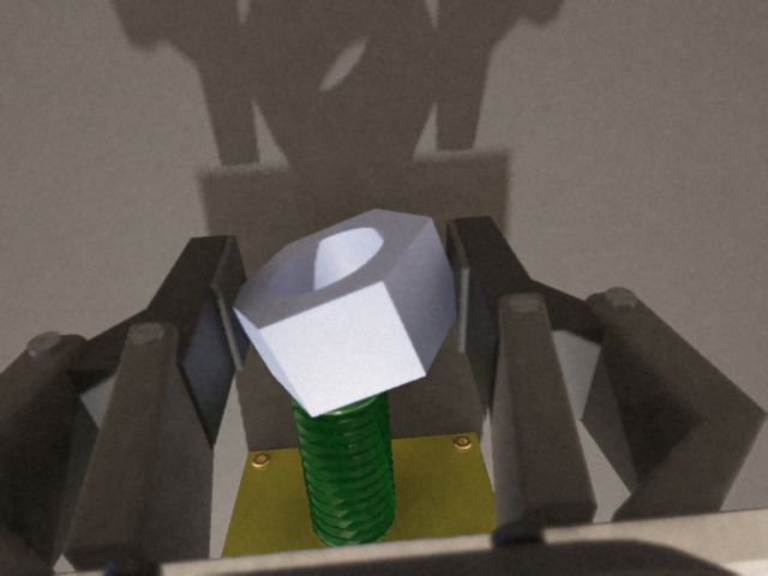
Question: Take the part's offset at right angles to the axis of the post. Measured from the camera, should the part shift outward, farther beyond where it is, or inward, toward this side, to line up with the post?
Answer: Outward
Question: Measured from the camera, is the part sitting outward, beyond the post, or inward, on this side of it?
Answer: Inward
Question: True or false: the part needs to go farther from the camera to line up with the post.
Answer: True
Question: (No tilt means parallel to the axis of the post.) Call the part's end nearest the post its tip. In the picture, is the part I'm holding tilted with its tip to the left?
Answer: No
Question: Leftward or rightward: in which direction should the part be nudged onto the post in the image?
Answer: Leftward
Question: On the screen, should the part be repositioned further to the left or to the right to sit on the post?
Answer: It should be repositioned further to the left.
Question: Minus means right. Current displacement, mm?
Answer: -7.5 mm
